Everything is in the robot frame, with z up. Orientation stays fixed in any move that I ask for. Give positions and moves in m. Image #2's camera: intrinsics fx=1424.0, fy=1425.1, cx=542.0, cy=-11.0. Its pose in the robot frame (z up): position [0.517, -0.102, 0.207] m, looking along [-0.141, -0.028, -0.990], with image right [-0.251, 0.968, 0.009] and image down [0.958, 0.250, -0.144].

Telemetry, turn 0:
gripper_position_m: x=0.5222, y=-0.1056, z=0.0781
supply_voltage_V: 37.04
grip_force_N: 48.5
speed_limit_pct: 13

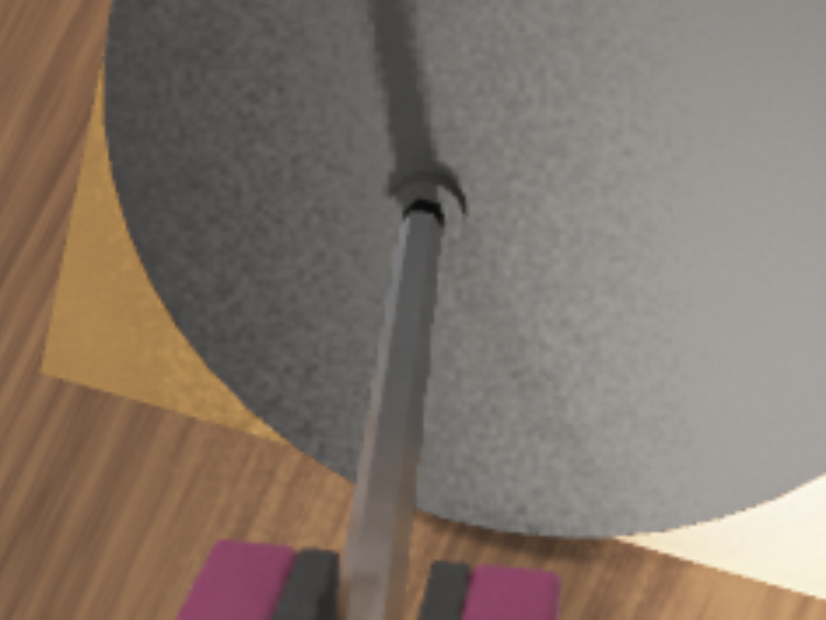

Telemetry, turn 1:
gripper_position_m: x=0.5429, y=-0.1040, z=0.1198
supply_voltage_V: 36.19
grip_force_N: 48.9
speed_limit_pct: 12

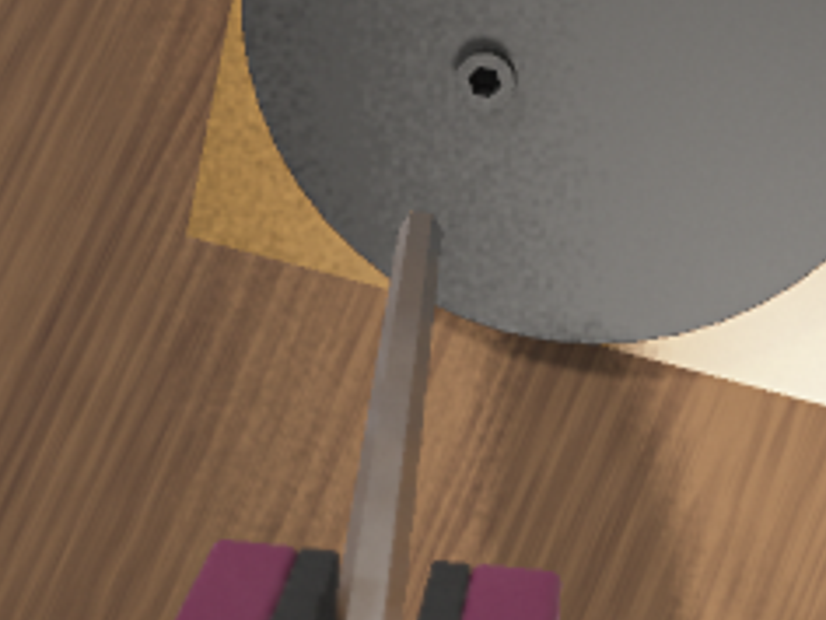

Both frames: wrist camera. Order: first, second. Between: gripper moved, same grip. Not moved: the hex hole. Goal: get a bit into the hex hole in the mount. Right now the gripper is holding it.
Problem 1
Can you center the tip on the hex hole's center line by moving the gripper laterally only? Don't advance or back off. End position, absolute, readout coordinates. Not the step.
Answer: x=0.5428, y=-0.1040, z=0.1198

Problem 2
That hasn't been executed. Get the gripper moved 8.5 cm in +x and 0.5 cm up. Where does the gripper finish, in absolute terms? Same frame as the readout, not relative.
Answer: x=0.6279, y=-0.1040, z=0.1248

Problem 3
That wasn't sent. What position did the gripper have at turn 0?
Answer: x=0.5222, y=-0.1056, z=0.0781
